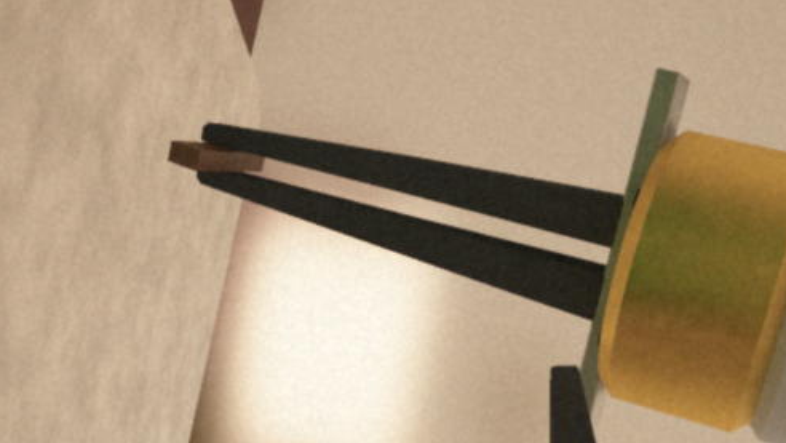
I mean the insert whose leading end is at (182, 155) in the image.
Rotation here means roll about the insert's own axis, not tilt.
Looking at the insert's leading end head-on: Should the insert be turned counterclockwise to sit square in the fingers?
yes

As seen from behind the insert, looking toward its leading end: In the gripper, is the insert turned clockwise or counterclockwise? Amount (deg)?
counterclockwise, 5 degrees

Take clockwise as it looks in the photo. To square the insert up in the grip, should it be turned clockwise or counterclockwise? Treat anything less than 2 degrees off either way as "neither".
counterclockwise

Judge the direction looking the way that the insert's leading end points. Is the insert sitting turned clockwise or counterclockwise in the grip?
counterclockwise
